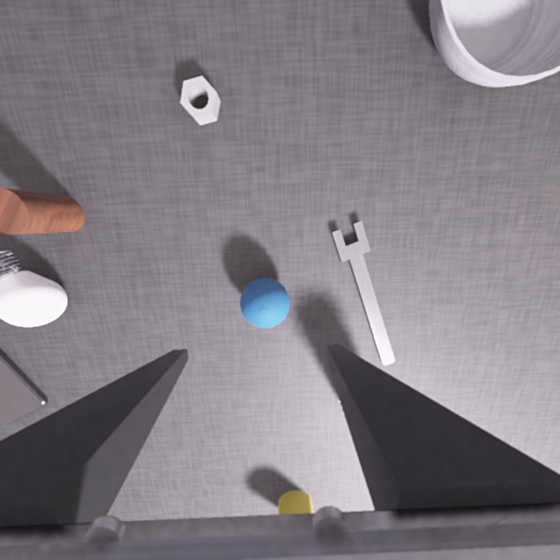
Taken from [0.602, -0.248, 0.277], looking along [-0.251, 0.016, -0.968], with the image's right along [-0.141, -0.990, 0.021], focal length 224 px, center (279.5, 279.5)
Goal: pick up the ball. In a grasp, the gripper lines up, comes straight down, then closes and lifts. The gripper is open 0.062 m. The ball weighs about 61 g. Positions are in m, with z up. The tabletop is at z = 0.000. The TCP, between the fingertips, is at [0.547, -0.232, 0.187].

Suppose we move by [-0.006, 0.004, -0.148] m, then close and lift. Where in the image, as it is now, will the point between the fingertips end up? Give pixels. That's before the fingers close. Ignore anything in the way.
[264, 281]

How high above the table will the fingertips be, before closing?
0.039 m

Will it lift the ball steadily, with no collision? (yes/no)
no
